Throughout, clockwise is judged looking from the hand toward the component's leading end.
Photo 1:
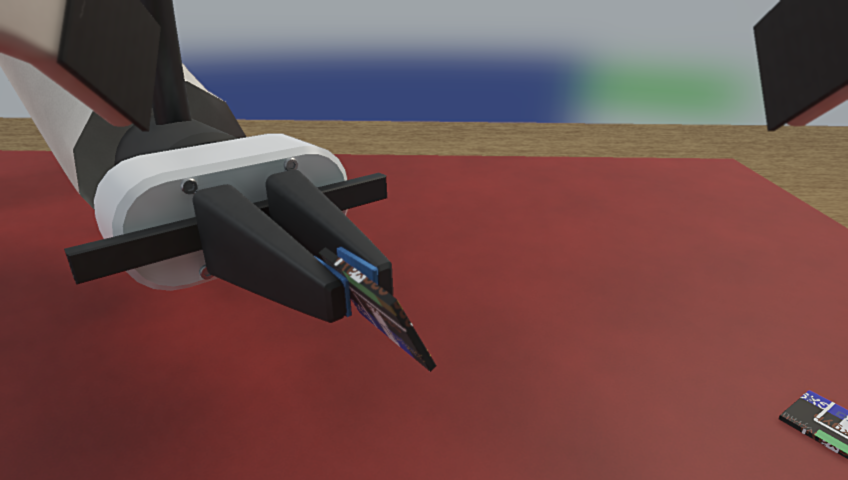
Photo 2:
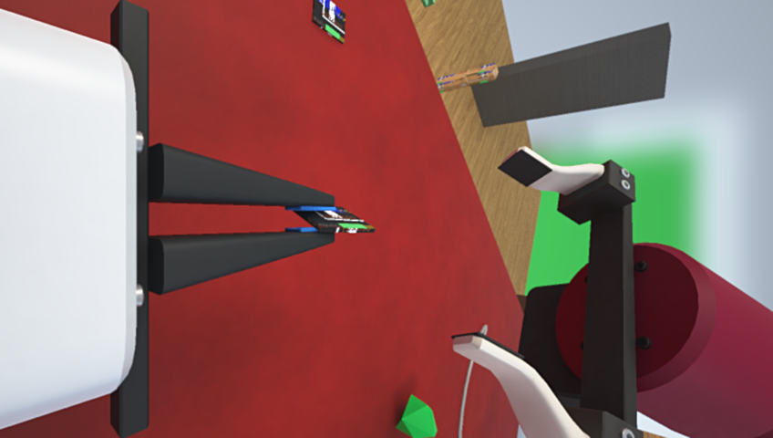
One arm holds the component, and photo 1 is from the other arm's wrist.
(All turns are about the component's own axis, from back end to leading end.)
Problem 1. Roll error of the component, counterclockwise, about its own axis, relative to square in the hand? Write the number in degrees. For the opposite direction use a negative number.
-25
